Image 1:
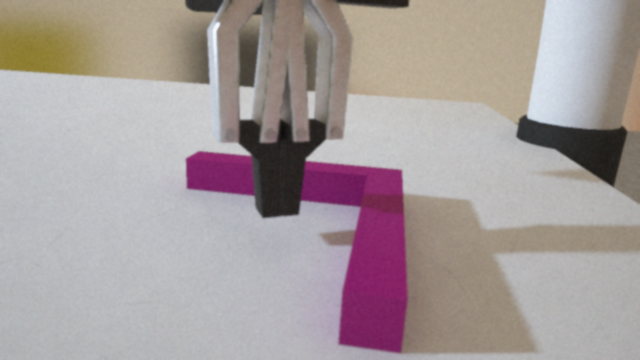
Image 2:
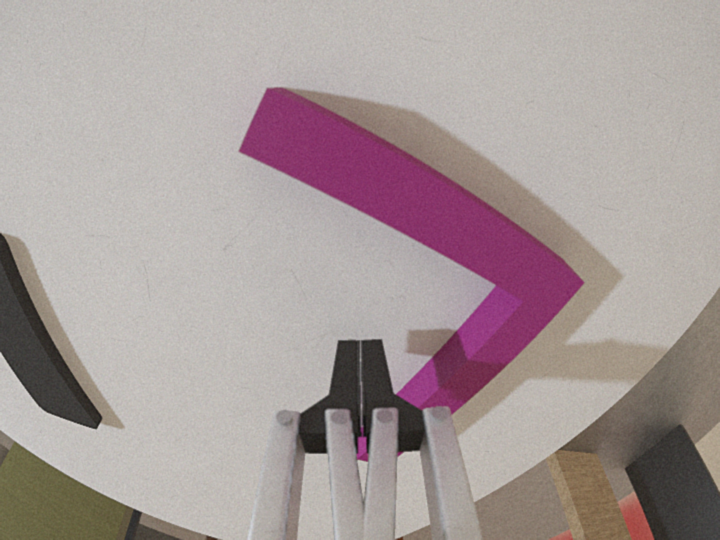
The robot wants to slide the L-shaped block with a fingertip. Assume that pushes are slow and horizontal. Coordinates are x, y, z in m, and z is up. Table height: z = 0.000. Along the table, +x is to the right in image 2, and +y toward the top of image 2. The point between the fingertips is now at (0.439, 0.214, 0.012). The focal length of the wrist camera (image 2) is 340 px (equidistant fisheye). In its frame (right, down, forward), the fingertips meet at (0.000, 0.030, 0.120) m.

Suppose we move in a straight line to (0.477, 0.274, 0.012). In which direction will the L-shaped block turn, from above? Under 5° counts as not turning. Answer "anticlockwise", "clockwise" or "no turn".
clockwise

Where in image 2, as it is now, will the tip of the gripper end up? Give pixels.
(495, 193)
